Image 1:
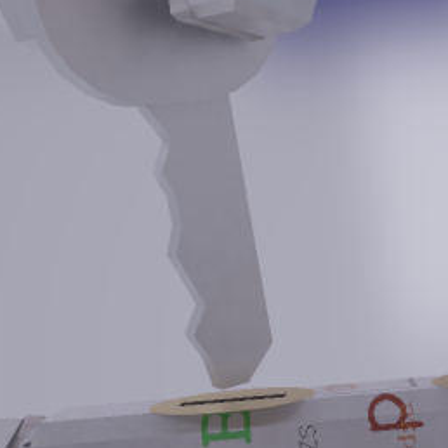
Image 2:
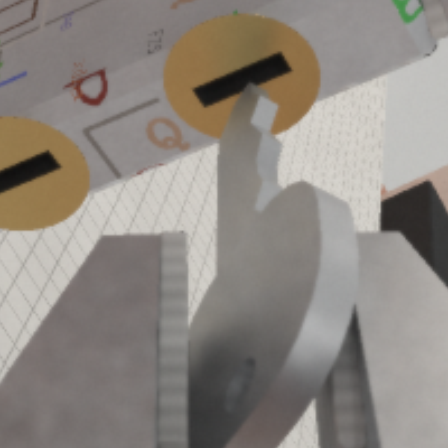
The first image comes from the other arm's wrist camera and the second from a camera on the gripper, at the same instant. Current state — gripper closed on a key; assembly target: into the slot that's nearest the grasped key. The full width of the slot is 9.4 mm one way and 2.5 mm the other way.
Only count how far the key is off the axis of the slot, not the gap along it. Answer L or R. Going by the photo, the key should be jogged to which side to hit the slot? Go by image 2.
L
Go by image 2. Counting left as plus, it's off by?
-0.8 mm
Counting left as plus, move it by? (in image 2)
0.8 mm
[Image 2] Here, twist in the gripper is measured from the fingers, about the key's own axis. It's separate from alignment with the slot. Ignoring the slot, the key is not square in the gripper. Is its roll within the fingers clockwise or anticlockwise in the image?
Clockwise
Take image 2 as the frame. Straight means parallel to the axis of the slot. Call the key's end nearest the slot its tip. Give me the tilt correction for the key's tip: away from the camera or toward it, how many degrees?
Toward the camera, 8.6°
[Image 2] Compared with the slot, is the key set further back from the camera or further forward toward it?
Further back
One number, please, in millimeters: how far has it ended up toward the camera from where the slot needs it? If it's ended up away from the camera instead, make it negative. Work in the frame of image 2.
-1.1 mm
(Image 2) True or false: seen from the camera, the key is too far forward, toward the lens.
False
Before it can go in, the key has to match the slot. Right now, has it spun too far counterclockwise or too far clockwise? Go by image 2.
counterclockwise
